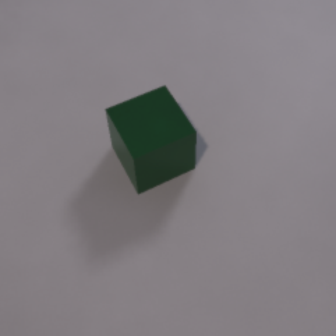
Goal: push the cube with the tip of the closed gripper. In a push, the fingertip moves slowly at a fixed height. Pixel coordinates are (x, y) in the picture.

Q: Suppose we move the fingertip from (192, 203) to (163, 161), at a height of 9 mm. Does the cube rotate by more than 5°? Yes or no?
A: No
